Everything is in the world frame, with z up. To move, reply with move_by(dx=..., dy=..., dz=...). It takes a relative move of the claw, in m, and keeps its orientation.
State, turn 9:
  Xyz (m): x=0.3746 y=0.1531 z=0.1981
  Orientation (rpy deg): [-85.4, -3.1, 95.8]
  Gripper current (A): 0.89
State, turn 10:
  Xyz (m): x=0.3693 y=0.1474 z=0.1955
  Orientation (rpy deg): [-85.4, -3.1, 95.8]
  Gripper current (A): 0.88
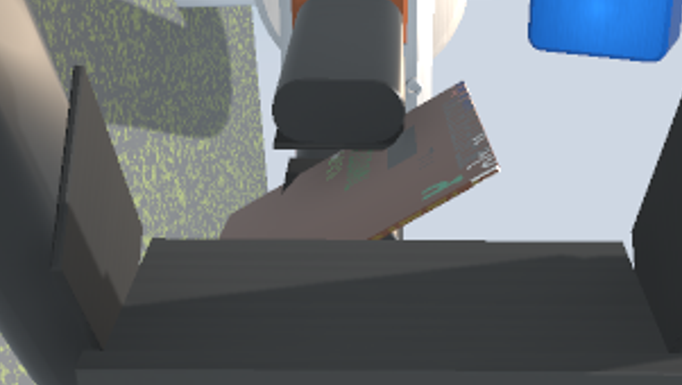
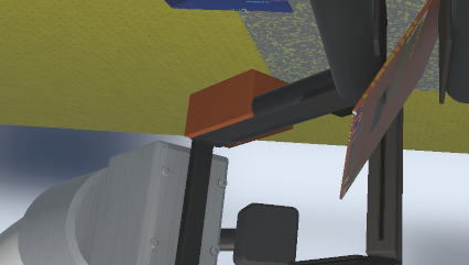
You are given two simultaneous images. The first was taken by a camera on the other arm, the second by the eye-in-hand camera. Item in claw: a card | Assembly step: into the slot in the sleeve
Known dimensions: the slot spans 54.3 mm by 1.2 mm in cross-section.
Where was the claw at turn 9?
x=0.3746 y=0.1531 z=0.1981
